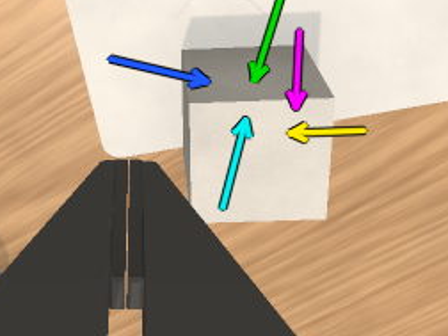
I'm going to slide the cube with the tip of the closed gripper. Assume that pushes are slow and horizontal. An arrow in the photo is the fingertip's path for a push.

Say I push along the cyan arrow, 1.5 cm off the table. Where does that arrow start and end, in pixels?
From (222, 207) to (245, 120)

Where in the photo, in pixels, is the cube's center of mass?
(250, 130)

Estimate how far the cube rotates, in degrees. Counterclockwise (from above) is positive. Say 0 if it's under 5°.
0
